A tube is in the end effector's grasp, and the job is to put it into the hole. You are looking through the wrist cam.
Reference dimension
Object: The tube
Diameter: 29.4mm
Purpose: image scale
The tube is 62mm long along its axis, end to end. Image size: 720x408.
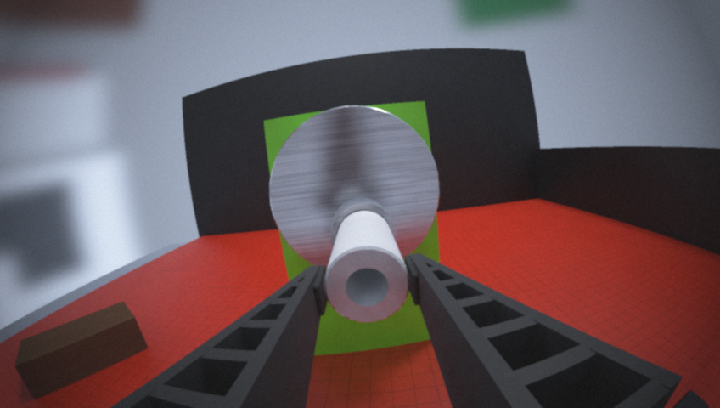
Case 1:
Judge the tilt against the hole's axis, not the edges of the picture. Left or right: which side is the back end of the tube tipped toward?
Left
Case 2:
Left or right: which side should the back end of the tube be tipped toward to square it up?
Right
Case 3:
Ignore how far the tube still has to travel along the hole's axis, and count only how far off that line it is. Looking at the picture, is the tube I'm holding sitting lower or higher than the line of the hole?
higher
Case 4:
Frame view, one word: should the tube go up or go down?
down
